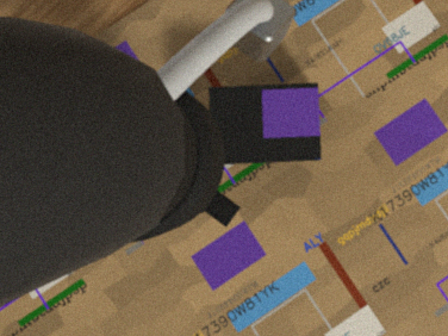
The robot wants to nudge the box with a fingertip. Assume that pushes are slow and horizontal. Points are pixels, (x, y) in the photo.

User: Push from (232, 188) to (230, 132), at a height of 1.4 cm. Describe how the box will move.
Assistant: It slides, and turns clockwise by about 35° (seen from above).
